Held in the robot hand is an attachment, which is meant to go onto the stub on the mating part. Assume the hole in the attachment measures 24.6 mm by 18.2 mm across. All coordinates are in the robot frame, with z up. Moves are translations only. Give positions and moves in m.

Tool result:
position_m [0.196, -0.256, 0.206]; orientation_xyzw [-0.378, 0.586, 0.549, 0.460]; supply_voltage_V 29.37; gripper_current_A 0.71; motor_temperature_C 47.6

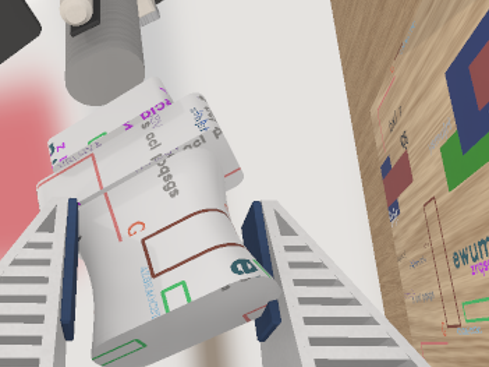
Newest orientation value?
[-0.378, 0.586, 0.549, 0.460]

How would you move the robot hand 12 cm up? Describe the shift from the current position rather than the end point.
[0.000, 0.000, 0.120]
